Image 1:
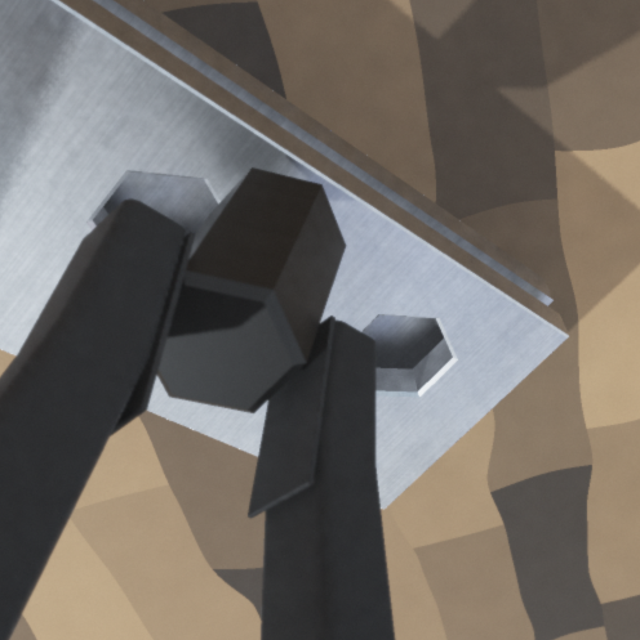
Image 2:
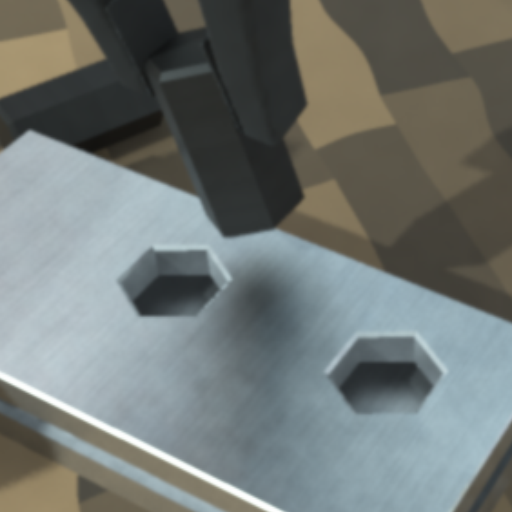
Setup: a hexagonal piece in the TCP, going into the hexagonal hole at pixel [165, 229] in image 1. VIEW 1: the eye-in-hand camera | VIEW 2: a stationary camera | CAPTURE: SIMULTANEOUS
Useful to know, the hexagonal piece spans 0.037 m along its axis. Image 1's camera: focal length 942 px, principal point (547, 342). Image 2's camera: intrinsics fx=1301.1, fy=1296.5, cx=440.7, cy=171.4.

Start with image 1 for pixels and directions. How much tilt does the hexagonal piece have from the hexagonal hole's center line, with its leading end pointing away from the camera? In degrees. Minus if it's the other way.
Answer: 8
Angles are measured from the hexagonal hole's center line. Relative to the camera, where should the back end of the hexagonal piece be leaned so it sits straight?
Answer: Away from the camera
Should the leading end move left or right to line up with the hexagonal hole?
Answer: left
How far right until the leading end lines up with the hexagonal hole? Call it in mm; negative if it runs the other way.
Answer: -16.7
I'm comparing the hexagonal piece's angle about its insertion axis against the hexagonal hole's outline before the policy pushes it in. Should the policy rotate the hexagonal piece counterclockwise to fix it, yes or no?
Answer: Yes.
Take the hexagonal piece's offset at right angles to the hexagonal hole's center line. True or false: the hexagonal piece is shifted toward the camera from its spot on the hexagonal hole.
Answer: True
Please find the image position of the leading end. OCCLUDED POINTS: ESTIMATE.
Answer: (280, 226)
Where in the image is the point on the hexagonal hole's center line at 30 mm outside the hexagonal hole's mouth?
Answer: (155, 348)
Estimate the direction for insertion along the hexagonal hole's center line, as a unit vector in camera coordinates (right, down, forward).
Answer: [-0.25, -0.62, 0.74]
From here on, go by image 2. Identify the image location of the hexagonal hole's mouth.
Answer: (174, 279)
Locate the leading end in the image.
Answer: (257, 211)
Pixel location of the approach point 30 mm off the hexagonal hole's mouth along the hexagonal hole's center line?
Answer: (153, 161)
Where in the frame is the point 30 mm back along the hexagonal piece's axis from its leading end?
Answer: (206, 81)
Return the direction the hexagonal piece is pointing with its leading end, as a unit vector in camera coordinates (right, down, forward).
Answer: [0.24, 0.81, 0.53]
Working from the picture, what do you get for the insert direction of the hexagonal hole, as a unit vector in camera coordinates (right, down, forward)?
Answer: [-0.01, 0.76, 0.65]
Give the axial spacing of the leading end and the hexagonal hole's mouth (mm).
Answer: 10.2 mm
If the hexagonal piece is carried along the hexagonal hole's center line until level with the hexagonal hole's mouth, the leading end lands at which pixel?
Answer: (261, 249)
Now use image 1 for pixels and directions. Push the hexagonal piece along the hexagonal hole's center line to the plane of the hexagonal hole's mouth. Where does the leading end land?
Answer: (277, 192)
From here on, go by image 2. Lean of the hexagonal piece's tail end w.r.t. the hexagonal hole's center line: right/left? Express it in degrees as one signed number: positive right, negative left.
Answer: -12
